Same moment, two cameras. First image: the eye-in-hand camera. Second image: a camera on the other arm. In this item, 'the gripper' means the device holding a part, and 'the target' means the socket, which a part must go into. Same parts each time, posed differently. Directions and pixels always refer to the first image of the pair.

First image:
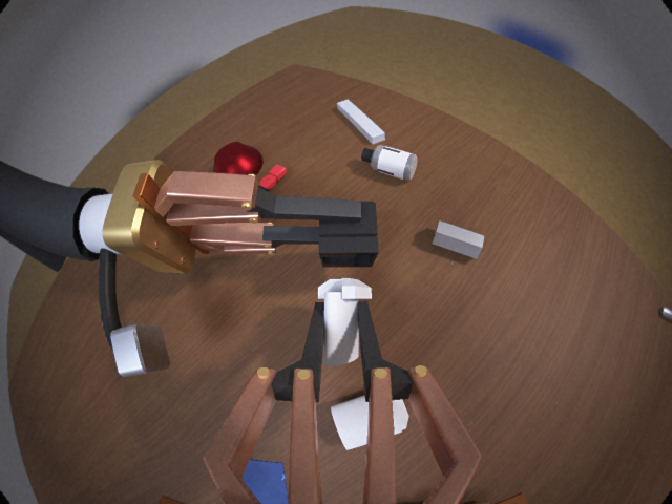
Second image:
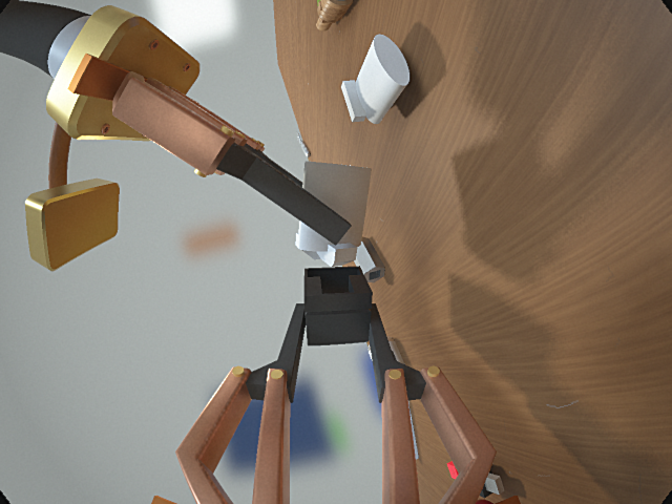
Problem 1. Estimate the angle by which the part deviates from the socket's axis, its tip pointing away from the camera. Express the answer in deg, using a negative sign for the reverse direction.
-6
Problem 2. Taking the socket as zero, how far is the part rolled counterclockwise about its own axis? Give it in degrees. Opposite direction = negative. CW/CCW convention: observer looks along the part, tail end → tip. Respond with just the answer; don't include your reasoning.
26
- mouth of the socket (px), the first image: (348, 260)

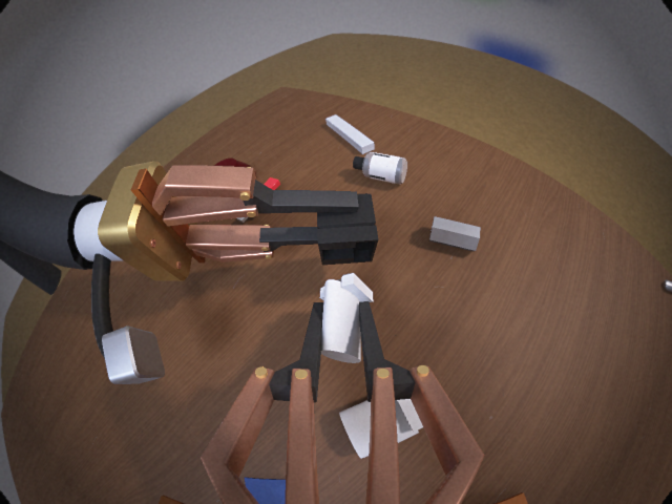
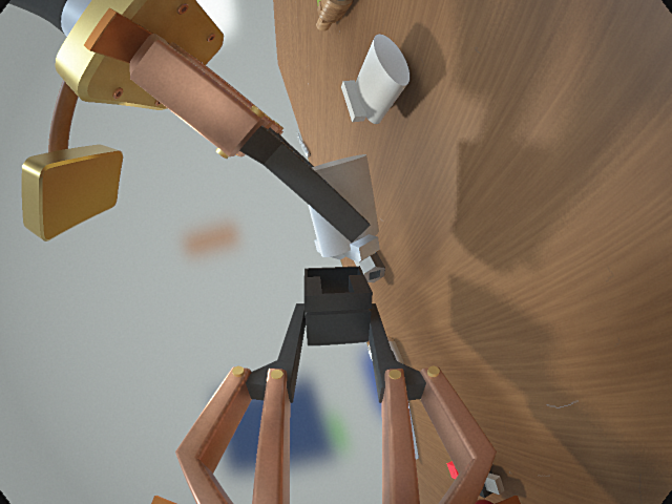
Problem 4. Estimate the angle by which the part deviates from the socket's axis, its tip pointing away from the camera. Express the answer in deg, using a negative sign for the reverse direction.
13
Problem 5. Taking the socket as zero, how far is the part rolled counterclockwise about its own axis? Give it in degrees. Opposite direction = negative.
29
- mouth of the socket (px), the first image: (347, 253)
